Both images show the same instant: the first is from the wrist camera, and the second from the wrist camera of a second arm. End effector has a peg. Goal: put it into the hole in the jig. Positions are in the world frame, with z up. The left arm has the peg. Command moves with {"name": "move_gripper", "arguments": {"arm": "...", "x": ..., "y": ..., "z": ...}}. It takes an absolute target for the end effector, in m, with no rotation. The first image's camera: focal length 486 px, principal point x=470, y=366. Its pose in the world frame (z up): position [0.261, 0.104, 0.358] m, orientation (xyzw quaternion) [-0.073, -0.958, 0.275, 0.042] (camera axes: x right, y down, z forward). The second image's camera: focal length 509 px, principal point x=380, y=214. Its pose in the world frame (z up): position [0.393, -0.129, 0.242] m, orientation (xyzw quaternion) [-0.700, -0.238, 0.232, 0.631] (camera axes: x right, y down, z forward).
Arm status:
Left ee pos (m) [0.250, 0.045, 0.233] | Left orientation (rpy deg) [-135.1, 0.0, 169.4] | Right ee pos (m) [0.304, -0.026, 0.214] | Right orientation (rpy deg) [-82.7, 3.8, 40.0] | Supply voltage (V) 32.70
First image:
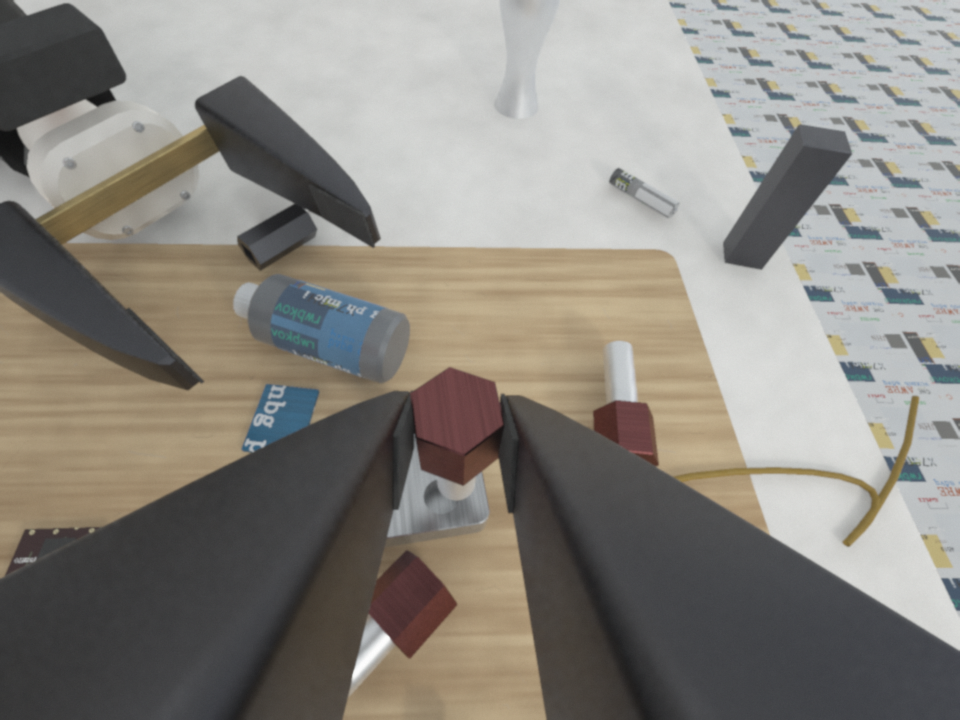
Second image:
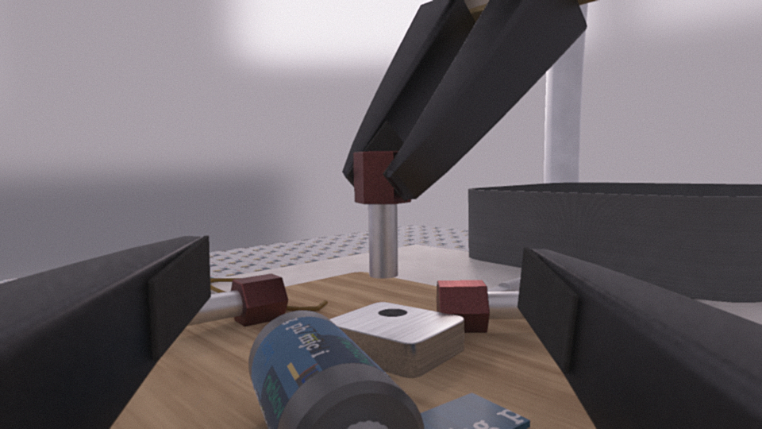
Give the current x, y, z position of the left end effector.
[0.250, 0.045, 0.233]
